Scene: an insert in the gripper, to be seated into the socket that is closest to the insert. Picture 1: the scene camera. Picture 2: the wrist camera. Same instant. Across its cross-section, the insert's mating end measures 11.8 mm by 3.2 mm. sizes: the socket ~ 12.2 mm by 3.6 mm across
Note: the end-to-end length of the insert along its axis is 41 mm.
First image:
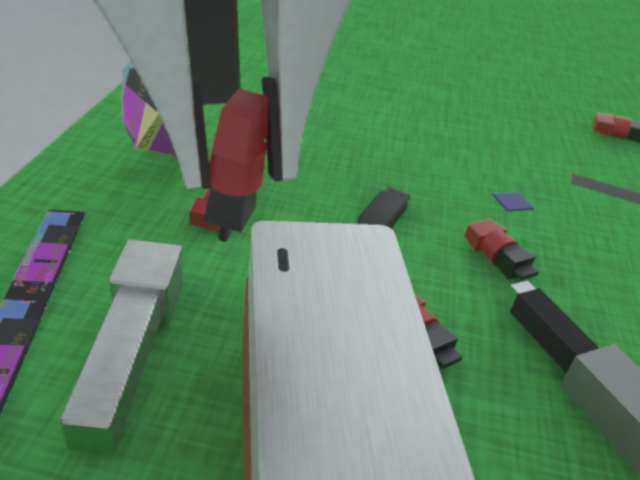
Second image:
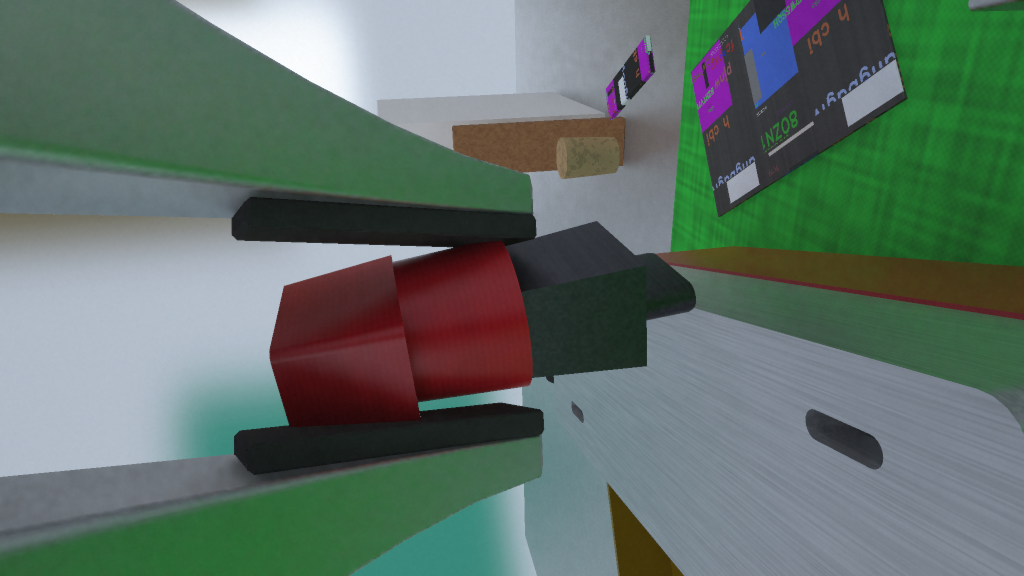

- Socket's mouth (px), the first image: (283, 259)
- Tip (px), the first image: (227, 230)
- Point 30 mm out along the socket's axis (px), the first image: (291, 181)
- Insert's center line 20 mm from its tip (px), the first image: (235, 173)
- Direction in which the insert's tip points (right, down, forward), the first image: [-0.20, 0.79, 0.58]
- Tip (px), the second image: (671, 279)
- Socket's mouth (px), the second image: (841, 437)
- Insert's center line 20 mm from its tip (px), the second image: (495, 313)
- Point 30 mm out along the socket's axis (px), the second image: (575, 479)
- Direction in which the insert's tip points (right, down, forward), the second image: [0.97, -0.18, 0.17]
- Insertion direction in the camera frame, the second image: [0.98, -0.10, 0.18]
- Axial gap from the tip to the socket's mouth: 15.7 mm
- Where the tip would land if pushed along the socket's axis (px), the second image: (799, 266)
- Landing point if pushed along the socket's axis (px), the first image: (225, 271)

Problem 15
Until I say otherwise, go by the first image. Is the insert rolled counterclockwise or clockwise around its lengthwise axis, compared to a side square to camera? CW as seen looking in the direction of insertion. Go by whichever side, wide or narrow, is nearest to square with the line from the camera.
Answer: Clockwise

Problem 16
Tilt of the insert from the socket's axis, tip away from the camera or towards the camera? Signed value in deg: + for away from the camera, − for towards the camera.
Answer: -1

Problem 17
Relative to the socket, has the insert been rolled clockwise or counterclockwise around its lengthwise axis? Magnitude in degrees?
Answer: 18° clockwise

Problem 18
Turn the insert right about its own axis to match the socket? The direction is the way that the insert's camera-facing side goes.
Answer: Yes

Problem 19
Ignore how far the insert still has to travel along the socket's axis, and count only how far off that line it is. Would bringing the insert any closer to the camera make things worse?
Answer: Yes

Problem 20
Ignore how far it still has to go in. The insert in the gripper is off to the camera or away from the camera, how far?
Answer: To the camera, 7.8 mm.

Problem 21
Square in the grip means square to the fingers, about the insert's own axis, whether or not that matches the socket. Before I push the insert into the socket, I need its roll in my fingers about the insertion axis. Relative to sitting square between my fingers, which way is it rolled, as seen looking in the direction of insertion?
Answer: Clockwise

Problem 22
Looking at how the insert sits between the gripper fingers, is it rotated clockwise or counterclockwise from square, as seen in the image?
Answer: Clockwise

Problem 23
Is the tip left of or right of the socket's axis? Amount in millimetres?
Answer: 17.7 mm left

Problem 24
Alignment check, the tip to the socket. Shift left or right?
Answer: Right

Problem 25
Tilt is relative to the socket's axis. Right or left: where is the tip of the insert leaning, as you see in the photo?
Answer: left

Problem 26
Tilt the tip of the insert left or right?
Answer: Right

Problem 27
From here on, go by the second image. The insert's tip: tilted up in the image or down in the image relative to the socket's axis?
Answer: Up

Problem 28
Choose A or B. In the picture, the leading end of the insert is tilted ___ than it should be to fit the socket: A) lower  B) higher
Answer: B
